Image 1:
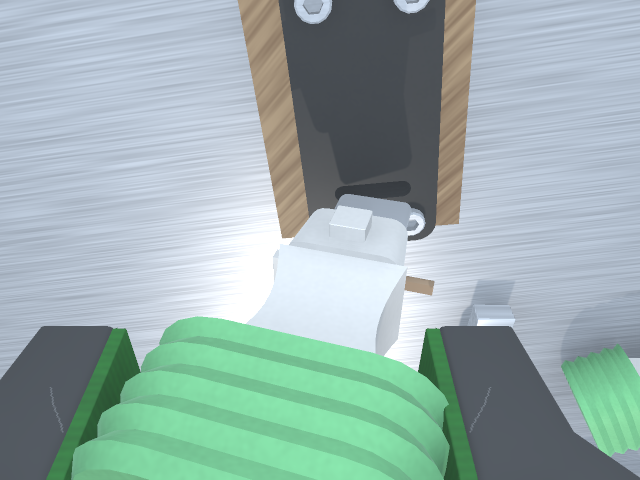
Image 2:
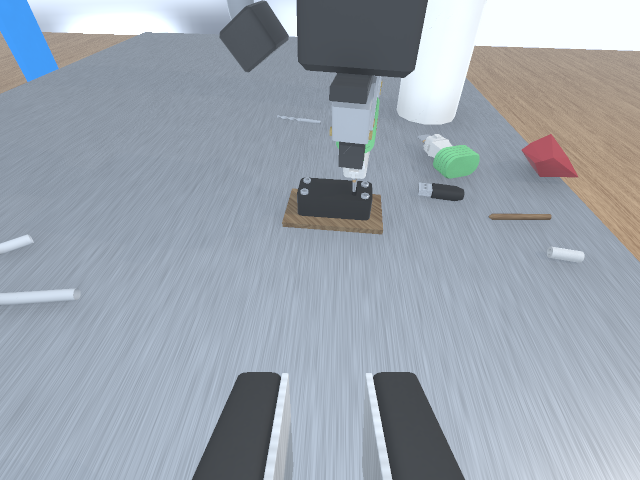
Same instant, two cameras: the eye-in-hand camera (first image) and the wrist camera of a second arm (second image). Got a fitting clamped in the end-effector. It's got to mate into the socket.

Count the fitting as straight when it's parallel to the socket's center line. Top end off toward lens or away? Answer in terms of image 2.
toward
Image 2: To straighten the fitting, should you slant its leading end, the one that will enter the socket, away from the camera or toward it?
toward
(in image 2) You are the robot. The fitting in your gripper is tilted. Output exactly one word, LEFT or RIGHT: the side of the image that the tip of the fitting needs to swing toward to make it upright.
LEFT
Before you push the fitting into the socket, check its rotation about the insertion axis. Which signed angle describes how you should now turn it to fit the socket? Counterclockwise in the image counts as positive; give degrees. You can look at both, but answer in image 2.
+6°
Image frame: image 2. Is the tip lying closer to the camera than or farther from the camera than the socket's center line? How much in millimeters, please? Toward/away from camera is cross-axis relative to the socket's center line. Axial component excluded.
0.2 mm farther
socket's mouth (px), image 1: (372, 191)
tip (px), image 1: (375, 203)
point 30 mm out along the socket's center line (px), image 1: (388, 293)
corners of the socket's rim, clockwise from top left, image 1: (334, 186), (410, 180), (410, 195), (336, 202)
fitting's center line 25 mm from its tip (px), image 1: (344, 283)
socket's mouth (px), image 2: (354, 189)
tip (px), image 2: (355, 184)
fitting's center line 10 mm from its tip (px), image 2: (355, 175)
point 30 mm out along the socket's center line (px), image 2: (358, 153)
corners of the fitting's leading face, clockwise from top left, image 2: (354, 178), (357, 178), (355, 191), (352, 191)
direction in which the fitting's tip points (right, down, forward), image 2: [0.06, 0.54, 0.84]
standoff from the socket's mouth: 4.3 mm
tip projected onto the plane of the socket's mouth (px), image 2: (354, 189)
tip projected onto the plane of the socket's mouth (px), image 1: (373, 191)
